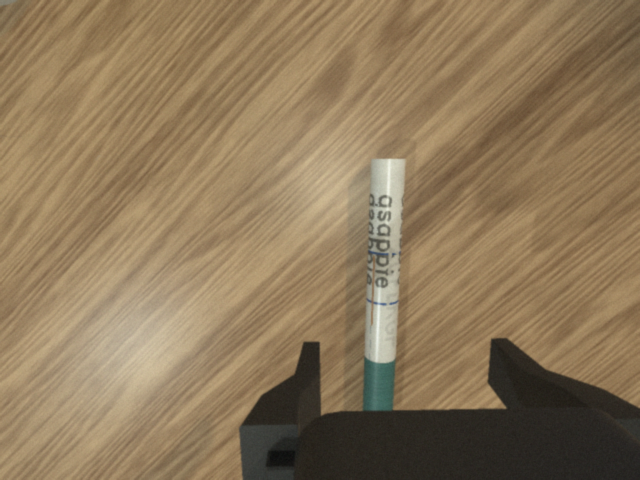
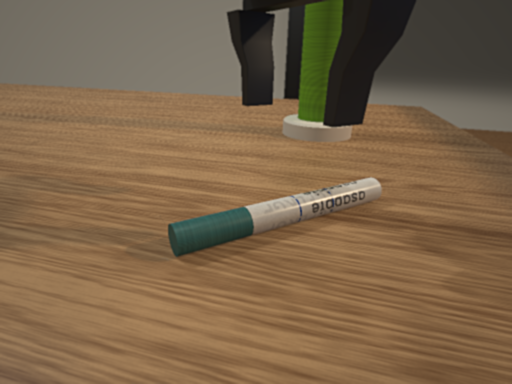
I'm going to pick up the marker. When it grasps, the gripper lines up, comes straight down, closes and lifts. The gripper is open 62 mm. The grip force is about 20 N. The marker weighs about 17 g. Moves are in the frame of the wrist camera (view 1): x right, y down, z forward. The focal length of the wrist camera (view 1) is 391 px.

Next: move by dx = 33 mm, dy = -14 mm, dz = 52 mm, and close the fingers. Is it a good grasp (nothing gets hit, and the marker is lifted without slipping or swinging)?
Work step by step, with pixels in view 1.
Open fingertips: (385, 303) and (509, 301)
Their height above the table: 10 mm
Way in: a finger hits the marker at (383, 324).
Answer: No
